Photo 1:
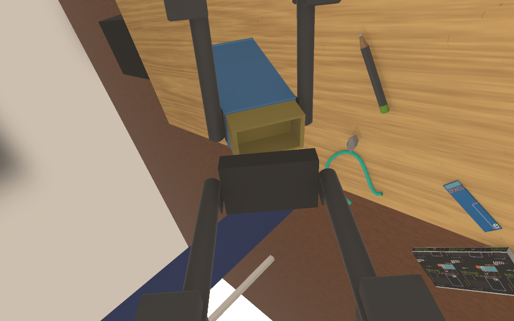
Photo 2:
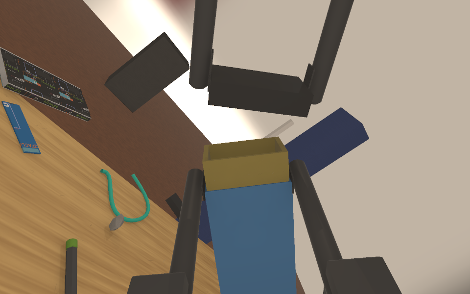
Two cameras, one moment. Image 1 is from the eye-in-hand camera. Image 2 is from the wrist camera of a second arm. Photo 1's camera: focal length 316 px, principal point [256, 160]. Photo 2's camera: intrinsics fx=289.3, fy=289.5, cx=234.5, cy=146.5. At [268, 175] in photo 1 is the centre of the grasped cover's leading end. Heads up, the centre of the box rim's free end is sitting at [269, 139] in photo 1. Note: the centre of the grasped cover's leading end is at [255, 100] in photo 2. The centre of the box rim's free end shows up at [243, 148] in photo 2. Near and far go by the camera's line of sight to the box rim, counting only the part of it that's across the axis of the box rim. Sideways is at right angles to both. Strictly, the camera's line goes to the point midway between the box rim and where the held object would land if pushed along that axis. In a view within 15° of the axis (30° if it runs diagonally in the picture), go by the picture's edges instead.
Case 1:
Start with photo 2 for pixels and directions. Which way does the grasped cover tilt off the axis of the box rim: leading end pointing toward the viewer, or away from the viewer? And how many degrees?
away, 9°
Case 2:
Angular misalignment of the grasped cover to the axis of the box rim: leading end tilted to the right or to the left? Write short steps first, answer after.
Leading end at [255, 100]
10 mm back along its center line: [258, 83]
If it were straight, that would be at [253, 82]
The difference has a component of 4.8 px to the right
At about 1.85 px/mm, that's 4.8 / 1.85 = 2.6 mm
Its back end leans asin(2.6 / 10) = 15° that way, so its leading end points to the left
Answer: left
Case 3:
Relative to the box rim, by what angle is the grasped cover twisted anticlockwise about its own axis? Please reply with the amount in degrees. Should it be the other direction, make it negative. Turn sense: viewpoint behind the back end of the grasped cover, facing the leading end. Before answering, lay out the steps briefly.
Across its leading end, its midline runs from [208, 94] to [299, 106]
Matched to the box rim, that would run from [208, 94] to [299, 106]
So it's rolled about 0°
Answer: 0
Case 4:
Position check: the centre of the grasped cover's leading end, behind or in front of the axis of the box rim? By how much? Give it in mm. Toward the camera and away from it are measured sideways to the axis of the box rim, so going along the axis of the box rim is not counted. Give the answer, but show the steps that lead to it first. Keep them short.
Photo 2: leading end at [255, 100], box rim at [243, 148]
Photo 1: leading end at [268, 175], box rim at [269, 139]
Let g be the gap along the axis, d the offset away from photo 2's camera, and s the offset to the right in photo 2
s ≈ 9.1 mm
In photo 2 it looks 25.9 mm out along the axis: 0.94 g + 0.35 d - 0.01 s = 25.9
In photo 1 it looks 17.7 mm out along the axis: 0.68 g + 0.68 d - 0.29 s = 17.7
Solving: g = 26.3 mm, d = 3.6 mm
Answer: behind, 3.6 mm
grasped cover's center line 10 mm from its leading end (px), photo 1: [270, 186]
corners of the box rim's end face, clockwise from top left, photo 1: [231, 131], [305, 114], [303, 147], [236, 163]
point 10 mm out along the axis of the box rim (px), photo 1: [275, 149]
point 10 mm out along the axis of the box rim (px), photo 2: [241, 131]
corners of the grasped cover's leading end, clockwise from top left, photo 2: [209, 85], [293, 96], [307, 117], [207, 105]
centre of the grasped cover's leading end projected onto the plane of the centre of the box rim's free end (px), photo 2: [258, 144]
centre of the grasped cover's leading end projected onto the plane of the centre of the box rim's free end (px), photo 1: [256, 147]
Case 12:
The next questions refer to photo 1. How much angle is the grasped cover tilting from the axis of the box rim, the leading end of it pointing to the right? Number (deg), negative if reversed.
+11
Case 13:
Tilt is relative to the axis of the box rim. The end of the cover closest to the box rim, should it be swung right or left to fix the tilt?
It should be swung left.
